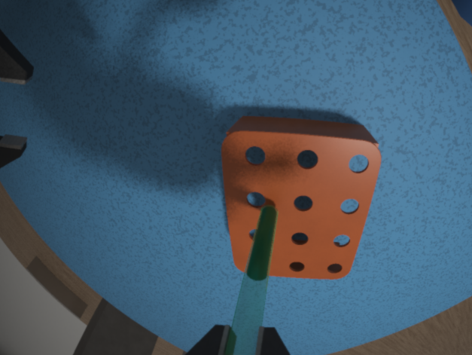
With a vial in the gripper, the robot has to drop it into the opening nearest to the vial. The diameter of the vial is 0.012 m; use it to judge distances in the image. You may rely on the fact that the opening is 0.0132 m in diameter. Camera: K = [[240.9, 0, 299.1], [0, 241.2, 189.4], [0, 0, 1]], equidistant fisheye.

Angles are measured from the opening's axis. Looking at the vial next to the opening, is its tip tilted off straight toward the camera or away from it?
Its tip is tilted off away from the camera.
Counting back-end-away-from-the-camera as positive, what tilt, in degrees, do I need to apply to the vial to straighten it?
4 degrees
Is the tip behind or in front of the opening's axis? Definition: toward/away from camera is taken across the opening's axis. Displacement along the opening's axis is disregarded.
behind
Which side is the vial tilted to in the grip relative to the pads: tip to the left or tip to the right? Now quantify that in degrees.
left, 1°
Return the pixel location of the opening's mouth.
(255, 200)
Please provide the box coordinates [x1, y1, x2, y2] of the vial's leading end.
[261, 204, 277, 218]
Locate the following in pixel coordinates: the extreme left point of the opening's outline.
(246, 197)
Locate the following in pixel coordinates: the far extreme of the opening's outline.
(254, 207)
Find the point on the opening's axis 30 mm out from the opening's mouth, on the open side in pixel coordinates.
(247, 227)
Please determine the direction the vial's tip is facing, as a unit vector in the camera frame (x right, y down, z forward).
[0.01, -0.45, 0.89]
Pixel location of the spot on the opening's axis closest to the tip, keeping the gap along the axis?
(254, 204)
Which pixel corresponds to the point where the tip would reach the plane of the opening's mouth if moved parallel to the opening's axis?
(270, 206)
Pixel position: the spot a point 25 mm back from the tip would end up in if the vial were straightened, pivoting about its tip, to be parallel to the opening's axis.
(264, 236)
